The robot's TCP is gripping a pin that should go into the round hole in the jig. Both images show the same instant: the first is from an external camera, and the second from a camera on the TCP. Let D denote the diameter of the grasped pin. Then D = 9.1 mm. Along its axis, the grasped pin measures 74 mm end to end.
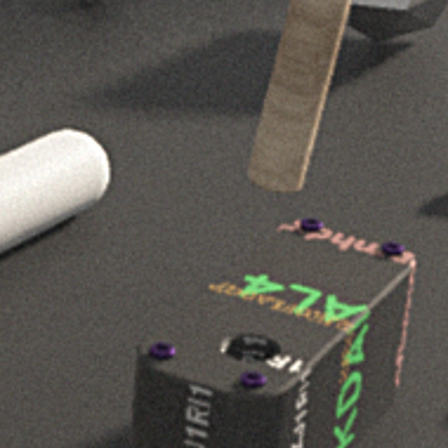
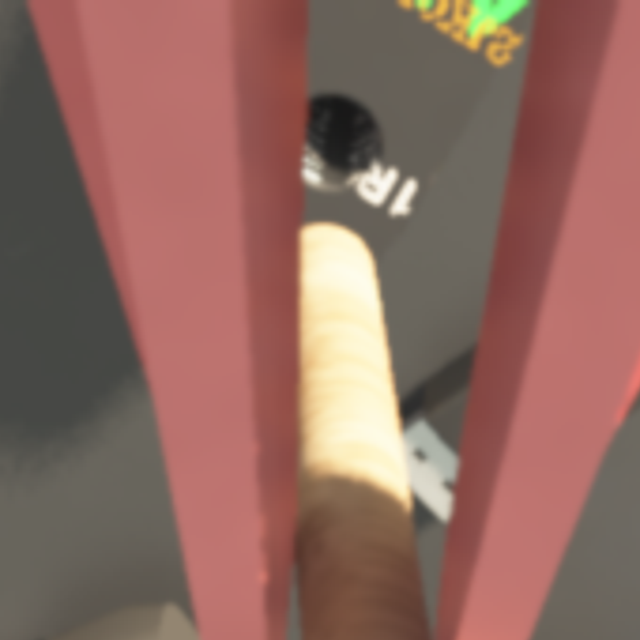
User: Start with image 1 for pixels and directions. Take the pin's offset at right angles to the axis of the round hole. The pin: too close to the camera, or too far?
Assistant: Too far
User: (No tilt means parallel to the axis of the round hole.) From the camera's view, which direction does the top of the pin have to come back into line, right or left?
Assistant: Left
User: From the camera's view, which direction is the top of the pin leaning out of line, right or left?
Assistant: Right
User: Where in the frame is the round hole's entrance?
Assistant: [251, 348]
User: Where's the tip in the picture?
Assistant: [273, 182]
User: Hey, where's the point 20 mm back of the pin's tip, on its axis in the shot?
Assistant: [302, 71]
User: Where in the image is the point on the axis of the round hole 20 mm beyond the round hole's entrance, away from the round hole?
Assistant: [262, 242]
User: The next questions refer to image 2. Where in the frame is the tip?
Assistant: [321, 271]
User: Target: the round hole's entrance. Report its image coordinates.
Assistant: [333, 142]
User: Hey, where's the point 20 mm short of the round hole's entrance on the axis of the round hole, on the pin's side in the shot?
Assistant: [318, 239]
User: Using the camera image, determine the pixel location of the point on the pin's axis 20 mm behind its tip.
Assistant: [336, 393]
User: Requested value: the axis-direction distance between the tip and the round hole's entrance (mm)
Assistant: 30.0
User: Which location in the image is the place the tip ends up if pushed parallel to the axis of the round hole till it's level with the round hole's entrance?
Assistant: [343, 121]
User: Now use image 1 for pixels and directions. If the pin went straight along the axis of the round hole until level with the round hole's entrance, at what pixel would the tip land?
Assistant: [257, 342]
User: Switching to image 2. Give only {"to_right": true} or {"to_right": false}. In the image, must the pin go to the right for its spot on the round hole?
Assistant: {"to_right": false}
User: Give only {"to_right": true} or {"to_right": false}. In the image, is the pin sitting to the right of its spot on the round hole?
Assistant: {"to_right": true}
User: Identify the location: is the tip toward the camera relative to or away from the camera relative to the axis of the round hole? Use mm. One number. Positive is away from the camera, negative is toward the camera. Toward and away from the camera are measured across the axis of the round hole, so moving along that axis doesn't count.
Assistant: -2.4
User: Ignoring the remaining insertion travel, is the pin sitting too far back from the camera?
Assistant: No.
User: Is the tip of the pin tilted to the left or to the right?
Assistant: The tip is tilted to the left.
